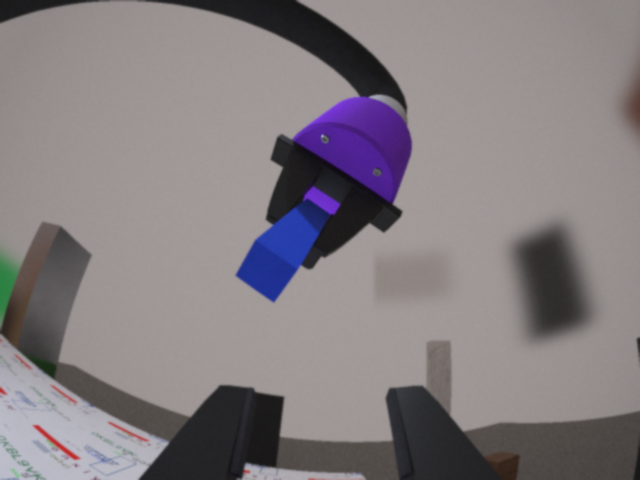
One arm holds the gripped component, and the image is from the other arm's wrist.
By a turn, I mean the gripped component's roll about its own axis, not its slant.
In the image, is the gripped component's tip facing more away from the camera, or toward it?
Toward

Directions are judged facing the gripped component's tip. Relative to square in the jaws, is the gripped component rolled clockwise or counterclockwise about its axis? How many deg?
Clockwise, 2°

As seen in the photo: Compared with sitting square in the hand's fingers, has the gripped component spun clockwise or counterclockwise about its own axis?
Clockwise
